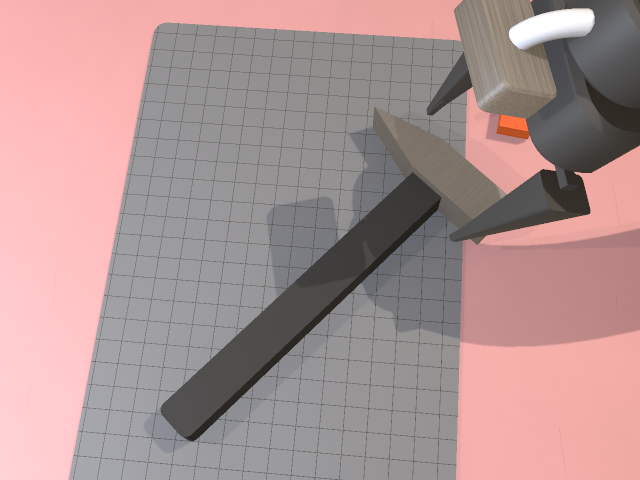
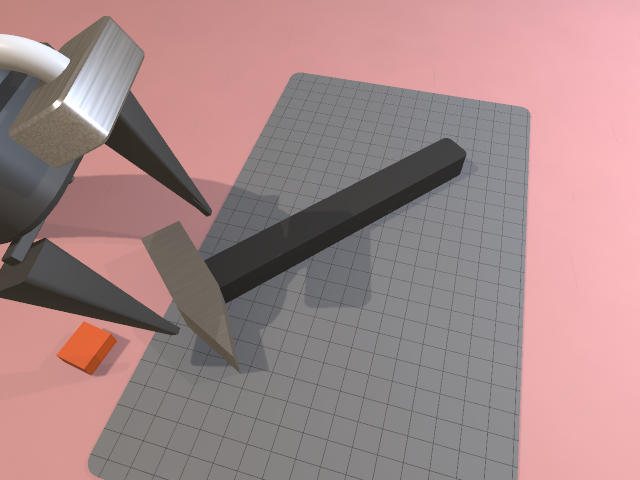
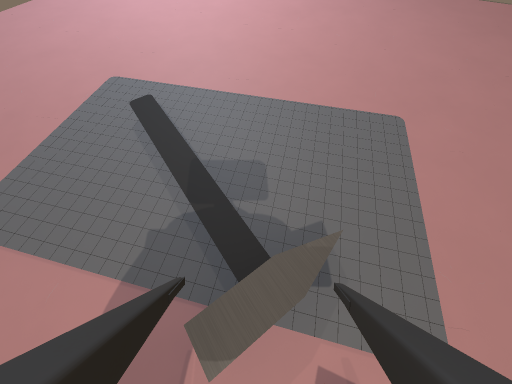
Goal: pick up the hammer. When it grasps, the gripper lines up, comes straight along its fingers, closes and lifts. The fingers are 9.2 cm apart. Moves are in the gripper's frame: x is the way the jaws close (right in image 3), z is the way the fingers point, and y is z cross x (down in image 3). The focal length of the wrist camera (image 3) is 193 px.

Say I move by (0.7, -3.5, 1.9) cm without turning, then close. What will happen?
The fingers miss it, and close on air.

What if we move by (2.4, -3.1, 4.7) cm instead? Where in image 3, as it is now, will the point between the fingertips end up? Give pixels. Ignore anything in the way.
(288, 222)

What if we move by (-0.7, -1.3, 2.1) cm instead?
(249, 251)

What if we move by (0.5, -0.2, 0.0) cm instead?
(266, 280)

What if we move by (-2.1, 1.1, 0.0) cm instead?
(224, 298)

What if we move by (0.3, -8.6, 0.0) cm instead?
(267, 143)

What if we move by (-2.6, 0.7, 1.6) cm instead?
(222, 281)
